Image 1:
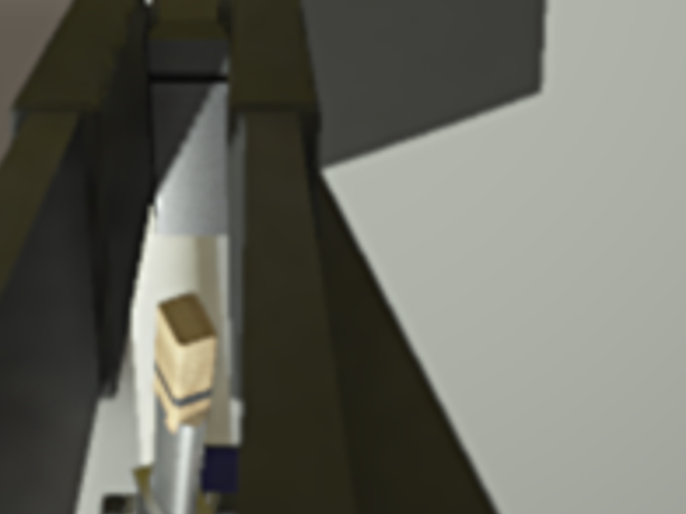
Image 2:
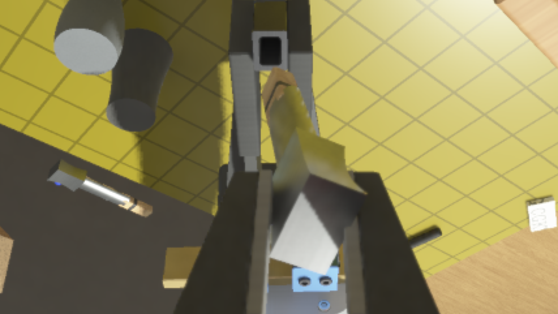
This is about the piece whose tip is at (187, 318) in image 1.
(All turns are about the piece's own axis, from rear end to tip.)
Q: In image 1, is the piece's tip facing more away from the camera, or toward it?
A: Toward
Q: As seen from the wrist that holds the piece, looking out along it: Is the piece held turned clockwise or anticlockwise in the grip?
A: Clockwise
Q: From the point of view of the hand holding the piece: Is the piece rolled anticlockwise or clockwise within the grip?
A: Clockwise
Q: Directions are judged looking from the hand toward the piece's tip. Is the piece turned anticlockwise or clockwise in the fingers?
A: Clockwise
